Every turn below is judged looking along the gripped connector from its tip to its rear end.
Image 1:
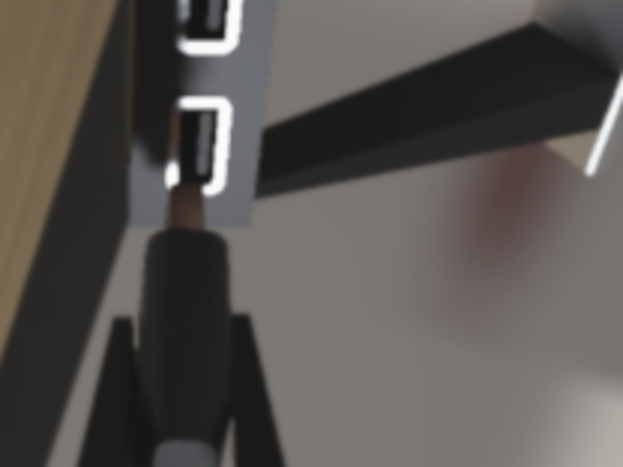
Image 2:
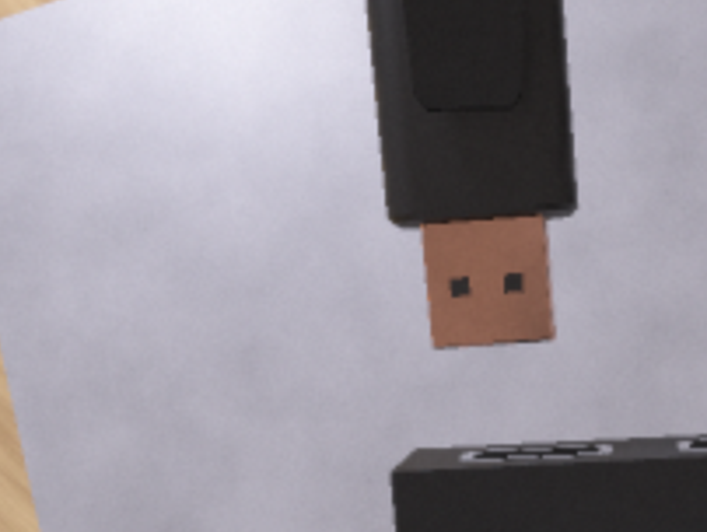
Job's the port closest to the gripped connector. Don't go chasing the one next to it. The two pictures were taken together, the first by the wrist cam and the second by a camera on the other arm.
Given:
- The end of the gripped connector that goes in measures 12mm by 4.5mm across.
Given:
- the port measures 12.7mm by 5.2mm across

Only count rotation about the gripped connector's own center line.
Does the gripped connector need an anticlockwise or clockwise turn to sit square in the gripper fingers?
clockwise

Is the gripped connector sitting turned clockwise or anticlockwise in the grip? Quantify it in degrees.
anticlockwise, 7°
